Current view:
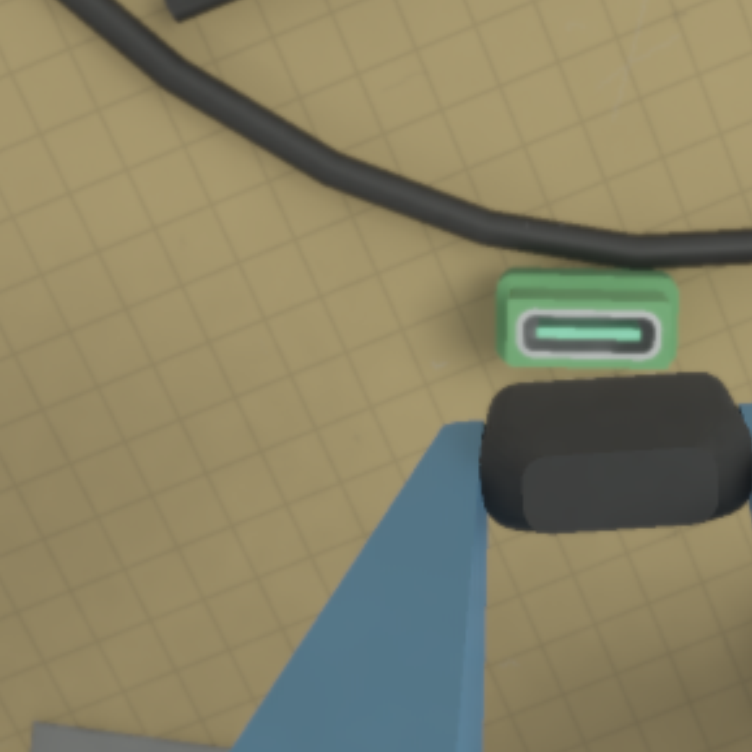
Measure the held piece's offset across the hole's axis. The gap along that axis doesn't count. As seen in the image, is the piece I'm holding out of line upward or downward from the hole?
upward
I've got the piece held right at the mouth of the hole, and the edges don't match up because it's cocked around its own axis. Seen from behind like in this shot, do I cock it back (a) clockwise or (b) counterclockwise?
a
